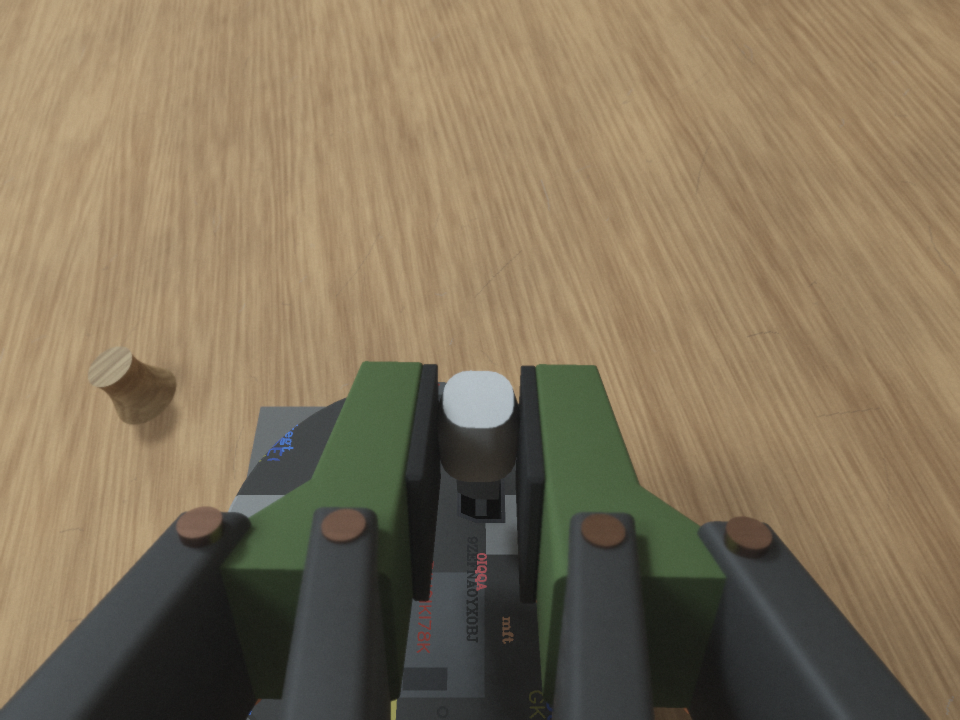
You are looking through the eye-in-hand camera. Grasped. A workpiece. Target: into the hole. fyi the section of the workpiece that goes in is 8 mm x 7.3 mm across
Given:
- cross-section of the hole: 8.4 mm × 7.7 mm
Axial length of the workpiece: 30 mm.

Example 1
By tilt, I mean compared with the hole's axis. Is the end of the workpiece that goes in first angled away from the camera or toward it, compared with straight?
away
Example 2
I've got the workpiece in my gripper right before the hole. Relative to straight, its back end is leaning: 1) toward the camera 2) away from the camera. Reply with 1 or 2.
1
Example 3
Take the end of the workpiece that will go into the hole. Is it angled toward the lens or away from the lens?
Away from the lens
